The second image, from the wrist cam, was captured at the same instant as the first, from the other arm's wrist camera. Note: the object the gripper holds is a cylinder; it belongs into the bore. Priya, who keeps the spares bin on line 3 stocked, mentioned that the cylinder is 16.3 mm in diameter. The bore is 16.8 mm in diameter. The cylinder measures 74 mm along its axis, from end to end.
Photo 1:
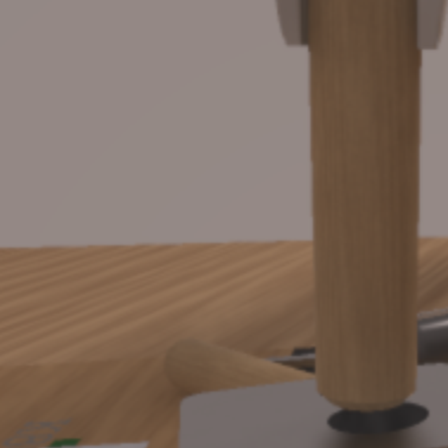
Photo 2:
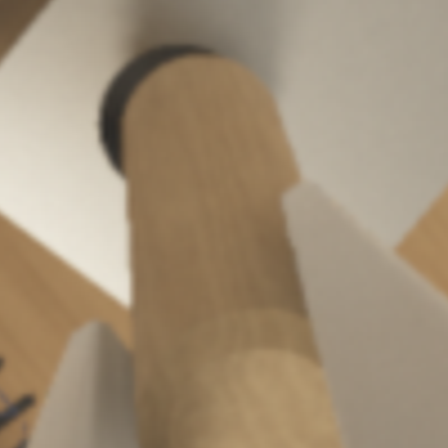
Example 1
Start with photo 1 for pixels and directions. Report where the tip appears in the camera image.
[366, 399]
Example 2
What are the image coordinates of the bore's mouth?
[378, 416]
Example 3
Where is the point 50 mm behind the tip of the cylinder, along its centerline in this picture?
[365, 74]
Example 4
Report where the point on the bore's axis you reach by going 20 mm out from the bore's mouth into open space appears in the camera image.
[366, 296]
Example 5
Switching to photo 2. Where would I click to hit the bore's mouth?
[176, 122]
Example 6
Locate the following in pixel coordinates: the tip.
[201, 127]
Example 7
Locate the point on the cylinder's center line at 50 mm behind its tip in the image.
[234, 303]
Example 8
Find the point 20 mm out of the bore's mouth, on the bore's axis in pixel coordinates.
[201, 169]
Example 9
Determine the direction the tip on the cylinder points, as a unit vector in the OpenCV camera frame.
[-0.04, -0.32, 0.95]
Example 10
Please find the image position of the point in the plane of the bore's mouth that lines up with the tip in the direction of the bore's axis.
[197, 121]
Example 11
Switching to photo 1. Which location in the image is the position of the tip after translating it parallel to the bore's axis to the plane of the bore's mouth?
[367, 415]
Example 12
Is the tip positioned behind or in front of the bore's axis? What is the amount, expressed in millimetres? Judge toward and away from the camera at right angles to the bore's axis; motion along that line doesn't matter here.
behind, 1.5 mm
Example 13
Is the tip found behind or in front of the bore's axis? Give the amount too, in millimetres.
behind, 1.5 mm
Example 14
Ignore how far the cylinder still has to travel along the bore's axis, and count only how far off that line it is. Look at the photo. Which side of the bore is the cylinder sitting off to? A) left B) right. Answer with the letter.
A
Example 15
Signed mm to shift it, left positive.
-1.7 mm
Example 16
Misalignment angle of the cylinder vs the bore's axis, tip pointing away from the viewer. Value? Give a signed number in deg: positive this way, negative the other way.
0.9
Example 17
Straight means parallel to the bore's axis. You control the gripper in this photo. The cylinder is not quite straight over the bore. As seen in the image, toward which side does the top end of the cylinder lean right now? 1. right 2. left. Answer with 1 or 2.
1
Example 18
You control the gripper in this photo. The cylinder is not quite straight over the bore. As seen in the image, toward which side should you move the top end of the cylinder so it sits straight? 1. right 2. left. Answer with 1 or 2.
2
